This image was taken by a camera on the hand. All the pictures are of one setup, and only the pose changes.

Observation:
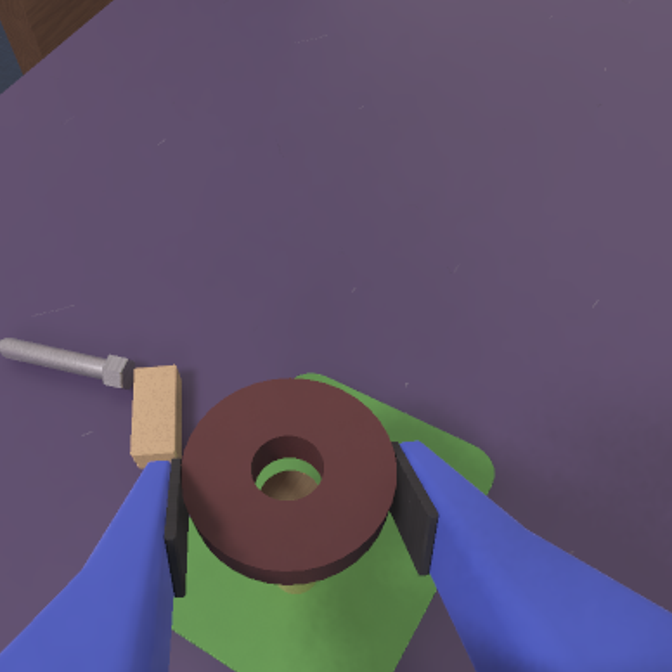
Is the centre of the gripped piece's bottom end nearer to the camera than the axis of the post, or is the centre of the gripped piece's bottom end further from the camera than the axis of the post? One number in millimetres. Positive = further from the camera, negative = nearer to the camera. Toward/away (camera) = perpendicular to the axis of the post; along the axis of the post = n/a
0
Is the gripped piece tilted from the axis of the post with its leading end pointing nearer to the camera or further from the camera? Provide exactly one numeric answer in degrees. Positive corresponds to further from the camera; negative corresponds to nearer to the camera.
0

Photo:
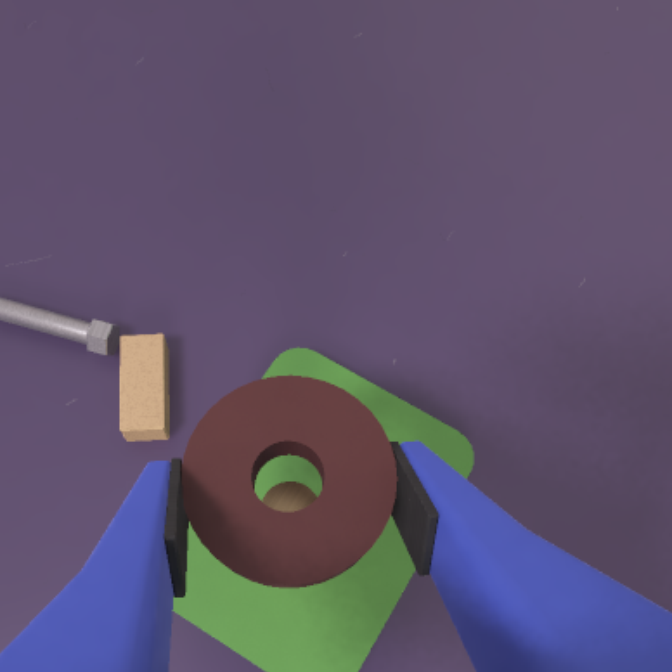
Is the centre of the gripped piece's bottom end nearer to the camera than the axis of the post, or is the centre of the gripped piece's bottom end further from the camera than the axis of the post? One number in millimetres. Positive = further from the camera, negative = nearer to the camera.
2
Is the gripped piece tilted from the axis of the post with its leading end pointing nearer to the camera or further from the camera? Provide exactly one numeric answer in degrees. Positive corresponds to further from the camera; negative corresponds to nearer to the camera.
3

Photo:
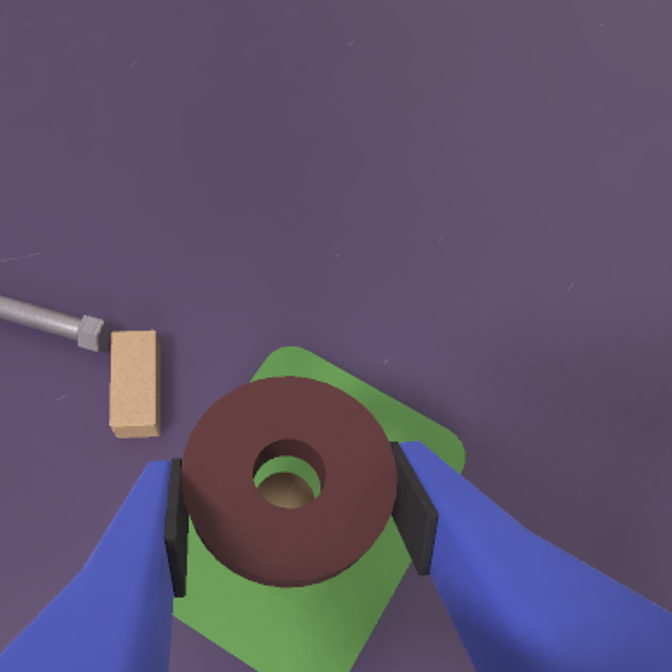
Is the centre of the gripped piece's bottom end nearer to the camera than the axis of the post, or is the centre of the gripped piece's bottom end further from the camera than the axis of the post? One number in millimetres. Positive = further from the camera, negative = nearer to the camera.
0
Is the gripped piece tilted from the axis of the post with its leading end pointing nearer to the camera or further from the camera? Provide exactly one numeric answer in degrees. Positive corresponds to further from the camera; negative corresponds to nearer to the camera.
0

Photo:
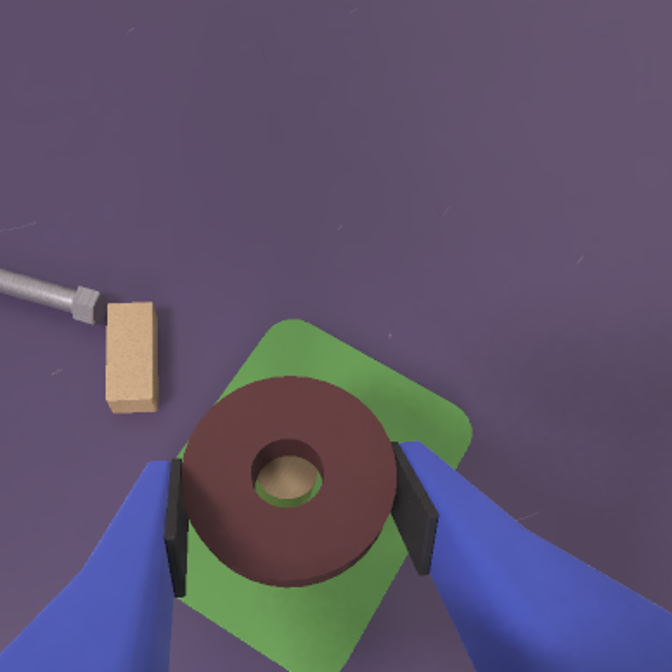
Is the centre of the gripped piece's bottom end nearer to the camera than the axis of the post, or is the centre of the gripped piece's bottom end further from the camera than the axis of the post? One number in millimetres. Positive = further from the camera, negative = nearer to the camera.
-5

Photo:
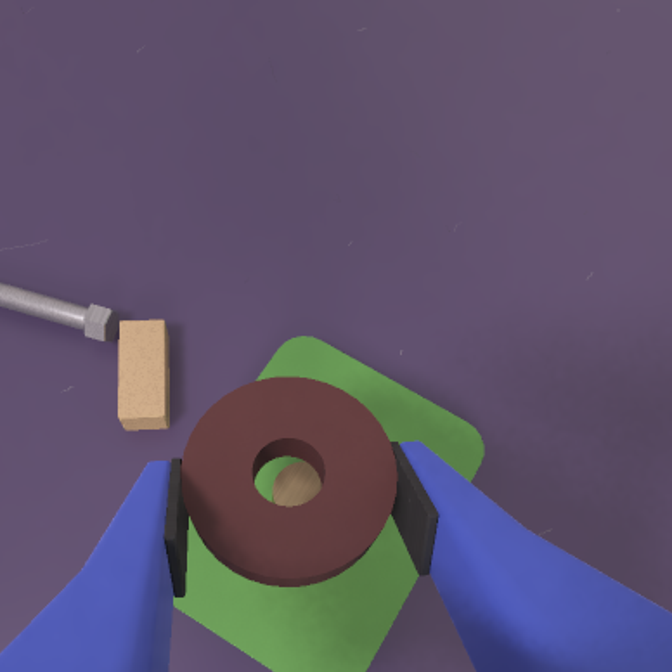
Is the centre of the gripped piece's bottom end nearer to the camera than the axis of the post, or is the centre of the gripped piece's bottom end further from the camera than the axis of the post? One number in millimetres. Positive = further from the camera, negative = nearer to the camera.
-1
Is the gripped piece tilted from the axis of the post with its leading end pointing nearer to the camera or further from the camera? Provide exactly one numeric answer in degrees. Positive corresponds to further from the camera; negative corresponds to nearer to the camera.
-1

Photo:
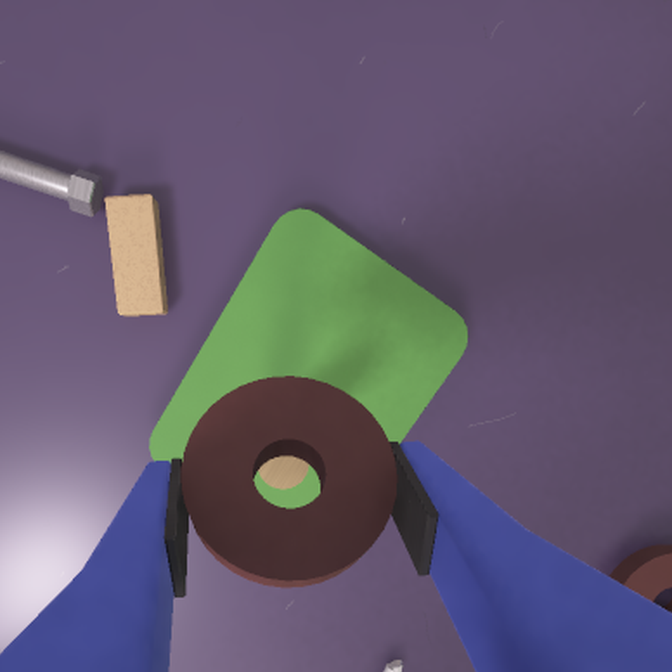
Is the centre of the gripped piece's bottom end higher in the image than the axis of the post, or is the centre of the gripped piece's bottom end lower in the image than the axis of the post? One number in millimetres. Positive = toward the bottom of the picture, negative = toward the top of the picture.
-2
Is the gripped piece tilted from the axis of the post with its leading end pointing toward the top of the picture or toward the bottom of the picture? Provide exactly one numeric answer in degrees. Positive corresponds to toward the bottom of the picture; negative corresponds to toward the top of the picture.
32

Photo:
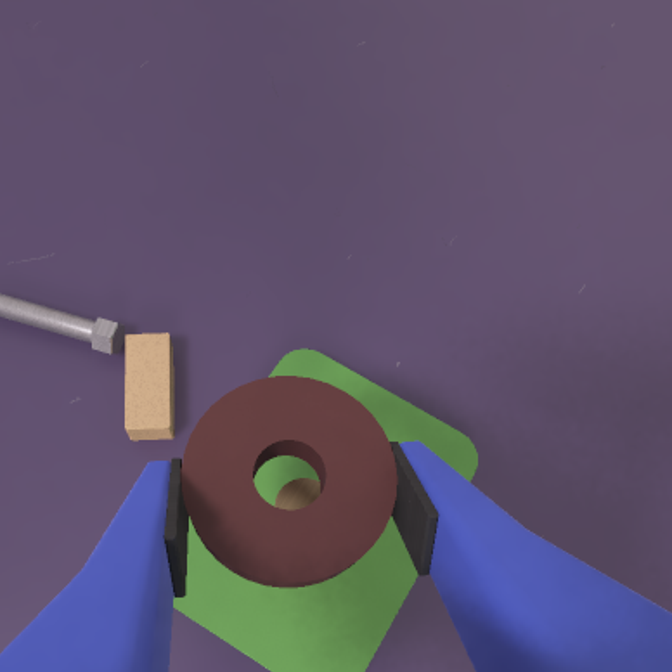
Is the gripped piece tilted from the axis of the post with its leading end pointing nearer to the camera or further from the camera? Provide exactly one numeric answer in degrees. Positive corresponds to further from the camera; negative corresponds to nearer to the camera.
1
